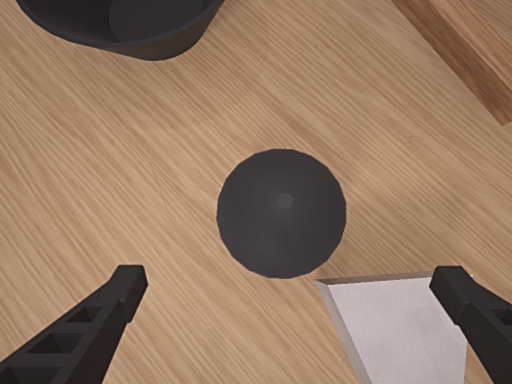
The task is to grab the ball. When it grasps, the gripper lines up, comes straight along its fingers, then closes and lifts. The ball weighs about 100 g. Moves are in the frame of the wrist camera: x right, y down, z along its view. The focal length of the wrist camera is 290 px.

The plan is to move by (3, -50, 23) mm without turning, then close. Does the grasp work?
No.
